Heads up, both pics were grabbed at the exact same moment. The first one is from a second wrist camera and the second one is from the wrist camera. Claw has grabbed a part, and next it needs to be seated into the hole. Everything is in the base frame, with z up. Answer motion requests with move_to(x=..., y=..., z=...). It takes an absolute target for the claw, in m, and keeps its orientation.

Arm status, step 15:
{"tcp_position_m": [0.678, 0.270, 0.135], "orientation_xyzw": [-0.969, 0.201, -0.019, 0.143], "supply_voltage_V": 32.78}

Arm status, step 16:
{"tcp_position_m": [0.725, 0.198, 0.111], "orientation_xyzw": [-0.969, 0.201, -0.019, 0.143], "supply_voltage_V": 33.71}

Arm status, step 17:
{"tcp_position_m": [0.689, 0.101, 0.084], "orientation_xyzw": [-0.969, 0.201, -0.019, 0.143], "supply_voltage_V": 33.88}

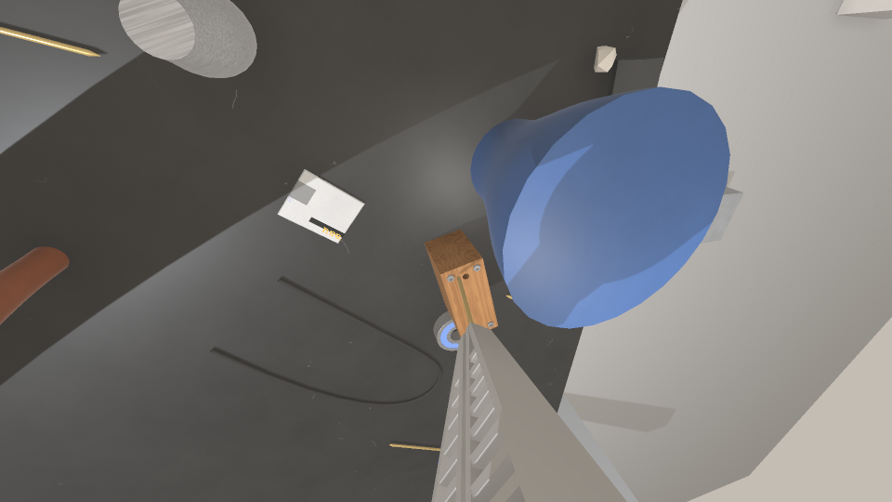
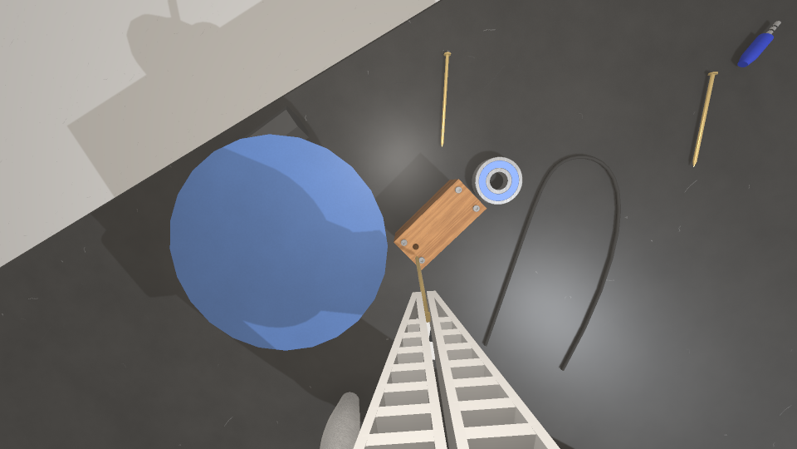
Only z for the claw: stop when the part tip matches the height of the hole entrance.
move_to(x=0.689, y=0.101, z=0.083)

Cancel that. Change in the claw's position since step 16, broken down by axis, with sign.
[-0.036, -0.097, -0.027]
